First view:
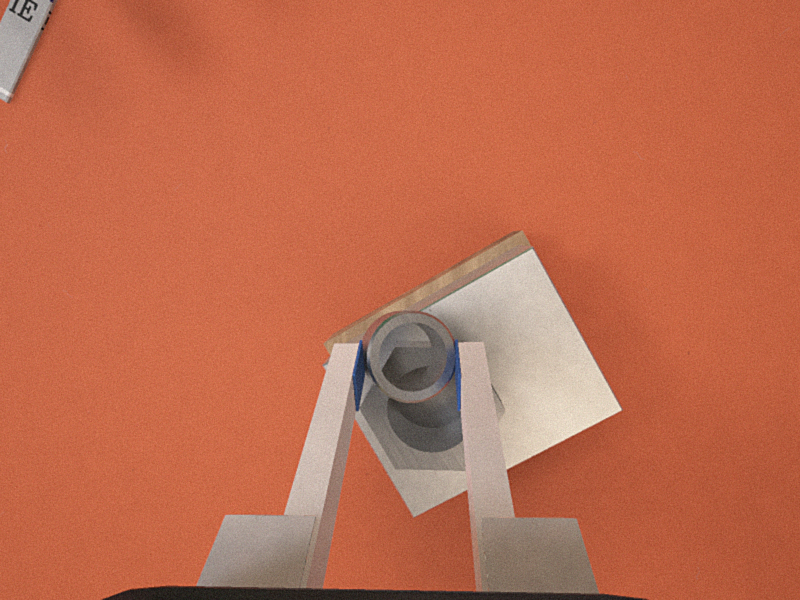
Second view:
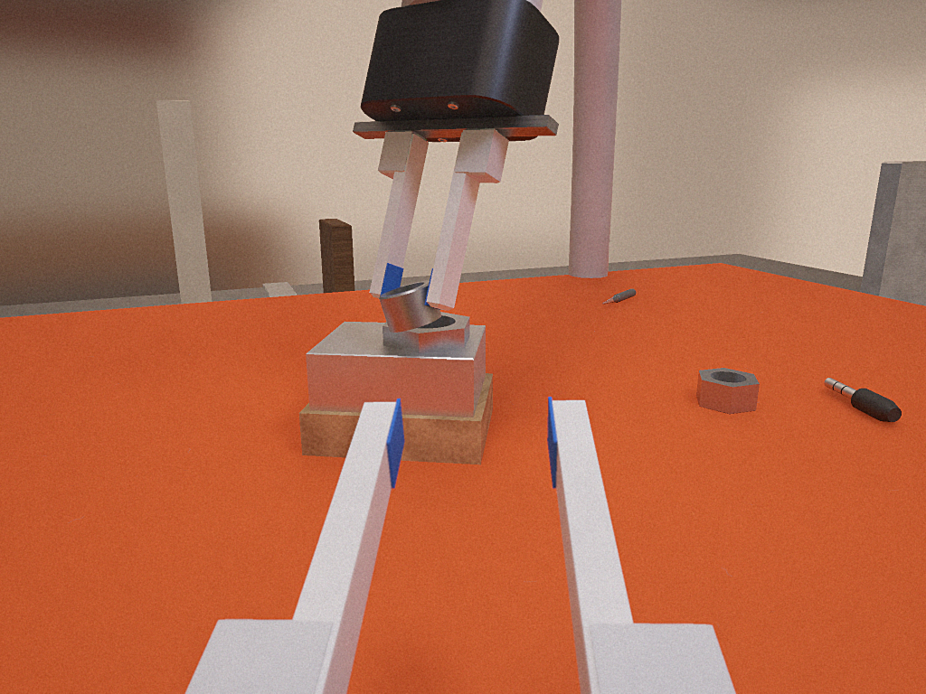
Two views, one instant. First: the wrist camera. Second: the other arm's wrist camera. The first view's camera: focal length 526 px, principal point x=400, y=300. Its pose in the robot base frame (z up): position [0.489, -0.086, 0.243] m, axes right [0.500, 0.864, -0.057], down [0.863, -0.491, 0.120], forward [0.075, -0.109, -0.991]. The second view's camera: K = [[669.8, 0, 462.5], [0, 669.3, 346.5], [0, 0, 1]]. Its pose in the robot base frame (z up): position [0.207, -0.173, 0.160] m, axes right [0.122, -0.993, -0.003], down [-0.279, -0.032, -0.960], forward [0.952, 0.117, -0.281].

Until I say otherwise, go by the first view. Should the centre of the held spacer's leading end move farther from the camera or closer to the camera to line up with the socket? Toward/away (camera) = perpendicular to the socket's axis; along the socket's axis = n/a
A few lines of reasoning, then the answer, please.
The first view: leading end at x=401, y=352, socket at x=431, y=409
The second view: leading end at x=415, y=322, socket at x=427, y=321
Let g be the gap along the axis, d the offset away from the first view's camera, and s the offset to the right in the first view
s ≈ -11.3 mm
In the first view it looks -17.7 mm out along the axis: 0.32 g + 0.94 d + 0.09 s = -17.7
In the second view it looks -0.7 mm out along the axis: 0.97 g + 0.17 d + 0.17 s = -0.7
Solving: g = 4.6 mm, d = -19.3 mm
Final answer: farther

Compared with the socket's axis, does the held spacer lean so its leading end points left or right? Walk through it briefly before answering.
Leading end at x=401, y=352
10 mm back along its center line: x=408, y=354
If it were straight, that would be at x=399, y=359
The difference has a component of 7.7 px right
At about 3.36 px/mm, that's 7.7 / 3.36 = 2.3 mm
Its tail end leans asin(2.3 / 10) = 13° that way, so its leading end points left
Final answer: left

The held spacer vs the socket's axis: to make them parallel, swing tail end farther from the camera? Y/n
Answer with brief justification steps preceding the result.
Leading end at x=401, y=352
10 mm back along its center line: x=408, y=354
If it were straight, that would be at x=399, y=359
The difference has a component of 5.3 px closer to the camera
At about 3.29 px/mm, that's 5.3 / 3.29 = 1.6 mm
Its tail end leans asin(1.6 / 10) = 9° that way, so its leading end points farther from the camera
Final answer: yes
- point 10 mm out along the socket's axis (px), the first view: x=431, y=420
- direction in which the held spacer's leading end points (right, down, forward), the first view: [-0.19, 0.02, 0.98]
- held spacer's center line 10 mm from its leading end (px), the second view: x=409, y=303
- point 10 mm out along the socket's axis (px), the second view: x=426, y=302
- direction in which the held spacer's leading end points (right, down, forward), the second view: [0.28, 0.93, 0.24]
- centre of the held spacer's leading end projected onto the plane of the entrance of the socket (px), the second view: x=415, y=332
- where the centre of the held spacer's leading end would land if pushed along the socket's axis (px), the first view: x=402, y=349

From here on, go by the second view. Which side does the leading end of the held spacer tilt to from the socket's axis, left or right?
right

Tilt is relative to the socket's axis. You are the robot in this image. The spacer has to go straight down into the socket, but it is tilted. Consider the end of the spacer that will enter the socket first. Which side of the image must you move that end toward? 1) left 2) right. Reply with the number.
1
